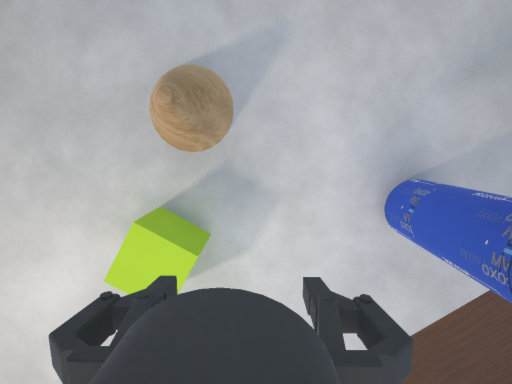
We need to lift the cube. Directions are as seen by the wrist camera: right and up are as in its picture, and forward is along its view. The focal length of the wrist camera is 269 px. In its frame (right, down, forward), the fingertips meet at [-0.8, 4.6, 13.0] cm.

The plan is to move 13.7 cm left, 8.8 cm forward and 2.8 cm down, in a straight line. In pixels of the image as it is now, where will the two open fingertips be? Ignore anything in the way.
[40, 281] and [114, 282]

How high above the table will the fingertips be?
4.6 cm

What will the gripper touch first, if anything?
The cube

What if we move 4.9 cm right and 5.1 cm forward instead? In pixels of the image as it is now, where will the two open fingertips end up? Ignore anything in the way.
[272, 259] and [363, 260]

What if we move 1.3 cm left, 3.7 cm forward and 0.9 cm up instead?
[172, 250] and [270, 251]
